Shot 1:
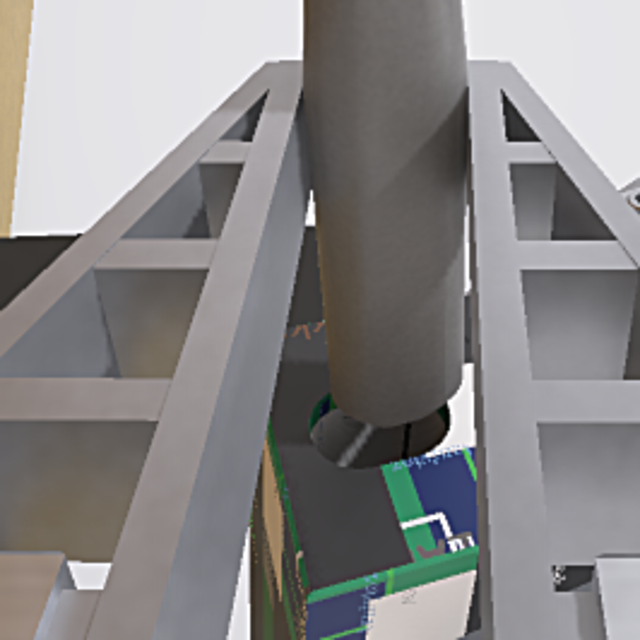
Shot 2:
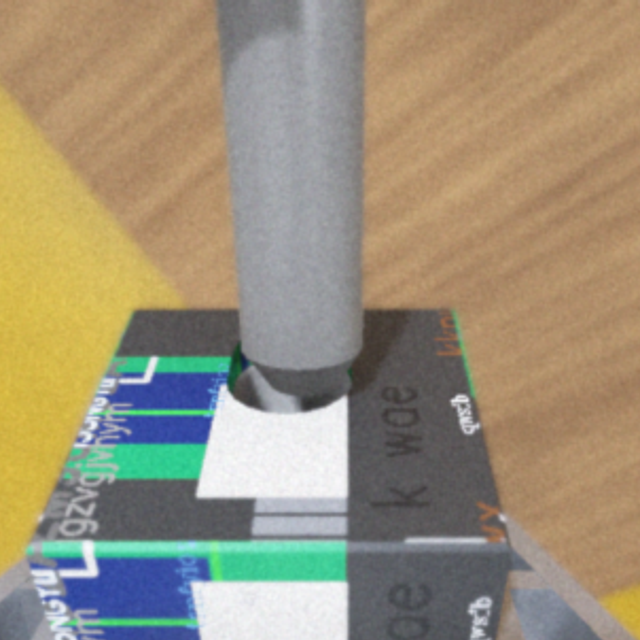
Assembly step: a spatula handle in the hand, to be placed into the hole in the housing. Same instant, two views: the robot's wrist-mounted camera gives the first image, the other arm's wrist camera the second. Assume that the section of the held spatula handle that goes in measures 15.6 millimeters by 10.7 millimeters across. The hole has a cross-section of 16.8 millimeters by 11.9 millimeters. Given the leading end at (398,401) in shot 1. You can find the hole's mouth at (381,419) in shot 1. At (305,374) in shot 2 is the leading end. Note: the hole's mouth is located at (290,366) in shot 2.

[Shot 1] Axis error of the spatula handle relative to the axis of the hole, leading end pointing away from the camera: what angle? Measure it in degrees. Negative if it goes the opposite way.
+2
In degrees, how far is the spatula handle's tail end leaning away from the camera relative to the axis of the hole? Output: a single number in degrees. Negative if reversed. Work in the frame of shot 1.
-2
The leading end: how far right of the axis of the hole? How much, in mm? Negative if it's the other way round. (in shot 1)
+1.8
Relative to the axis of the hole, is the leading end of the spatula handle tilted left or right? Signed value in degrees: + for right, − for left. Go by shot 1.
+5
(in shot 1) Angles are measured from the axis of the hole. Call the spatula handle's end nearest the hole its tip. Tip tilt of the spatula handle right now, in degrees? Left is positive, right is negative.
-5°
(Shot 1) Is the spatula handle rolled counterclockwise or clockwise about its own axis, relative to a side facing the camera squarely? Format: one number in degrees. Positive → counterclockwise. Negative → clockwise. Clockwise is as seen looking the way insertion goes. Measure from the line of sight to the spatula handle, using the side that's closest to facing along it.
+14
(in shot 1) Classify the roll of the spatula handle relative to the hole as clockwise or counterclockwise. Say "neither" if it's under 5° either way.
neither
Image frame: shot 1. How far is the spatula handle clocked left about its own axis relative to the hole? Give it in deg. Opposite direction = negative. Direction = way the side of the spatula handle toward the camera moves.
+1
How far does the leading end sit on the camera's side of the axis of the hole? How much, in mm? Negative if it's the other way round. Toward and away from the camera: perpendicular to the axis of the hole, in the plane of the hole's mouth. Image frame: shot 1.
-2.3
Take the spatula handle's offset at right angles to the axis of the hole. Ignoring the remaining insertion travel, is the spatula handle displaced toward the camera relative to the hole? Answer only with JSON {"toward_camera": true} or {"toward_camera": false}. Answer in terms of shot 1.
{"toward_camera": false}
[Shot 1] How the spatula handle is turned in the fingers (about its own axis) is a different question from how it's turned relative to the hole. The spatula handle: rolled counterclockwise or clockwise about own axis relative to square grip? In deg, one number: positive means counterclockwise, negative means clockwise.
+19
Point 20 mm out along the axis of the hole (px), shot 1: (392,290)
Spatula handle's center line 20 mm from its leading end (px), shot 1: (393,276)
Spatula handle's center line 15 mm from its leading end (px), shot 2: (299,206)
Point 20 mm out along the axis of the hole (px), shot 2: (280,146)
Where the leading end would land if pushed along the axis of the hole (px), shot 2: (305,380)
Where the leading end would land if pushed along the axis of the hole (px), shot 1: (397,404)
